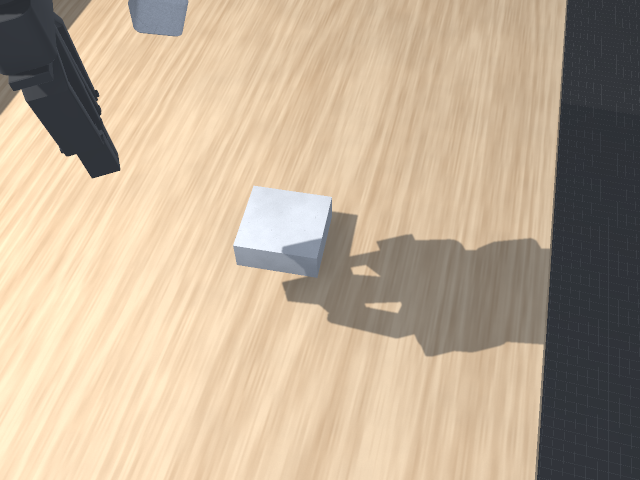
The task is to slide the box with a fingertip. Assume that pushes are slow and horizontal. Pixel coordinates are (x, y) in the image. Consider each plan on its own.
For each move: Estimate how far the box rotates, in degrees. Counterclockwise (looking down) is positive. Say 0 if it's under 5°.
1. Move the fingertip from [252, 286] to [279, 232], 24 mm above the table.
0
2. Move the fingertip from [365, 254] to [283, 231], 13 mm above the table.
0
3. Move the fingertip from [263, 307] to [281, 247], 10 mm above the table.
0
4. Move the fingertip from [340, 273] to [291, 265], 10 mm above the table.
-30
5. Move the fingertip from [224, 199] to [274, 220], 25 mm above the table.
0
